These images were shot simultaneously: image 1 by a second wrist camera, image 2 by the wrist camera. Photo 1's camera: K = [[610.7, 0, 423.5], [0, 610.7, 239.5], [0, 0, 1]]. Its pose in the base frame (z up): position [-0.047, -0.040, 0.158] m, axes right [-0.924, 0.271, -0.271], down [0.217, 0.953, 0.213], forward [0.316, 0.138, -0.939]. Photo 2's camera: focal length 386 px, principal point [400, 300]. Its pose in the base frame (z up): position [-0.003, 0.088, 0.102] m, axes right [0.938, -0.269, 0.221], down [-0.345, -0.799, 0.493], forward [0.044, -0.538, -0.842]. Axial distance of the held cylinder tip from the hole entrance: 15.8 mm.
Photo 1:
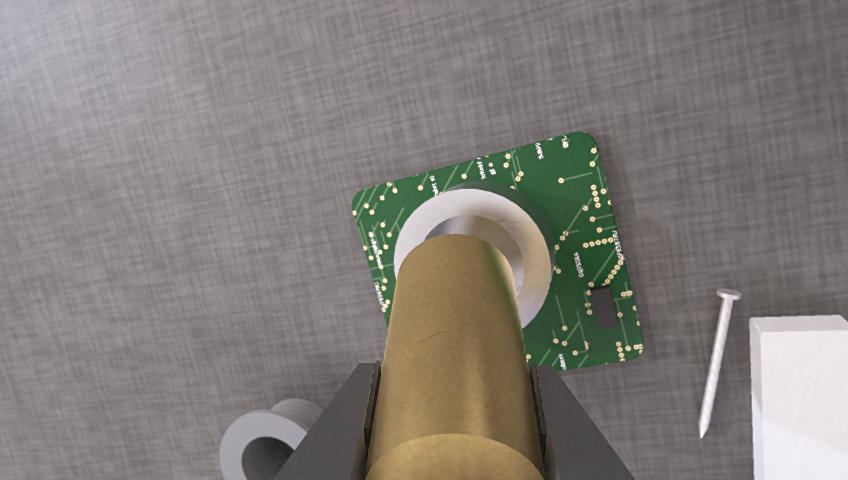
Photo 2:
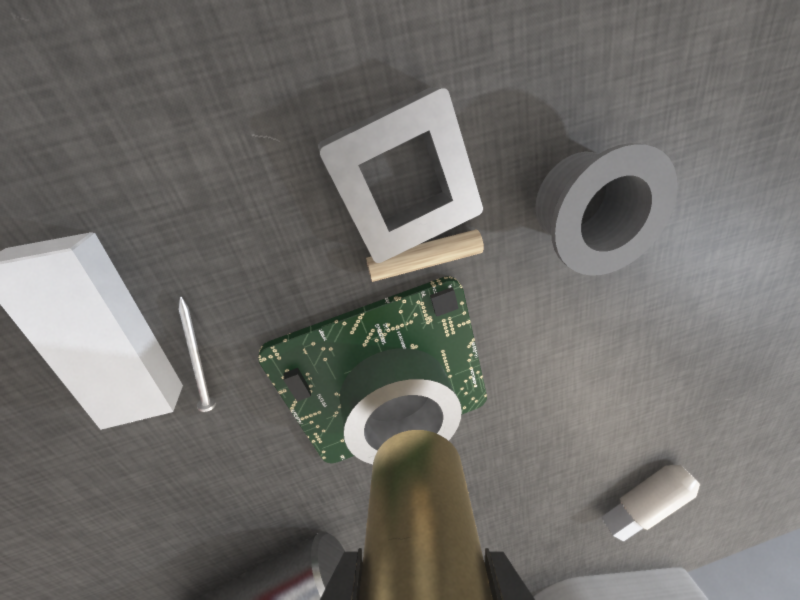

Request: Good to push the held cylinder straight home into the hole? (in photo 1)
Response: Not yet. Swing the held cylinder's rear end 12° left and 15° up in the image, pivoting on its tip. Then push it straight in.
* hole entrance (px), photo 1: [469, 268]
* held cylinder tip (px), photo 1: [455, 285]
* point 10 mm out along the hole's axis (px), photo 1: [460, 279]
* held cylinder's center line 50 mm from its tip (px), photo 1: [454, 472]
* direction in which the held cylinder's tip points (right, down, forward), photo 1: [0.05, -0.47, 0.88]
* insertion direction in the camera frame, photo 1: [0.27, -0.21, 0.94]
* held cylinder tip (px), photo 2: [417, 468]
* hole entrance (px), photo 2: [404, 425]
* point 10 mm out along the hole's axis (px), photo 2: [412, 451]
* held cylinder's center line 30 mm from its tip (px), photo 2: [423, 566]
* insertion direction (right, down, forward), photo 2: [-0.22, -0.49, 0.84]
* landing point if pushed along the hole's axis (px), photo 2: [404, 426]
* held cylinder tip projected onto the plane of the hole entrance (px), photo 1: [469, 267]

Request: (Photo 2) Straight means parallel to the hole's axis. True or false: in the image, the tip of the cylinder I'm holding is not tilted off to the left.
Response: True
